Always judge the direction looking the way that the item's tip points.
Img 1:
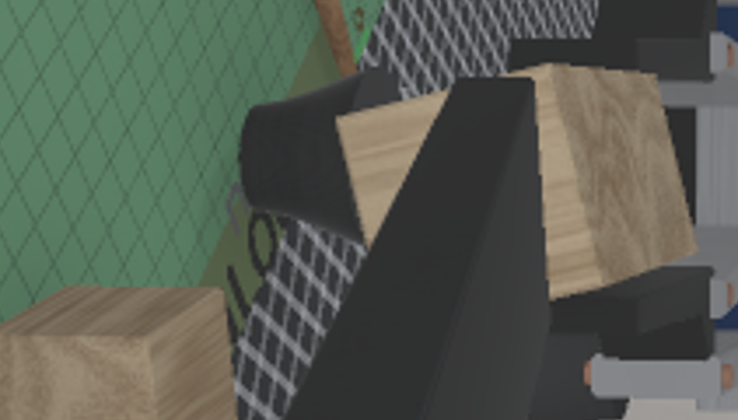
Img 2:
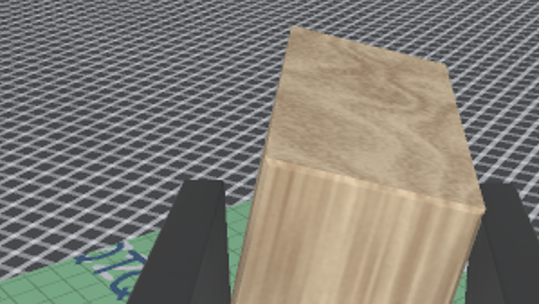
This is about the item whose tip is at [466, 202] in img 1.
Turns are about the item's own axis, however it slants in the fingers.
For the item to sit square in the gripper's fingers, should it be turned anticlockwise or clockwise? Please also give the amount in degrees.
anticlockwise, 14°

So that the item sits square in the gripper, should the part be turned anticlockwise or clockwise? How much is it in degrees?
anticlockwise, 14°
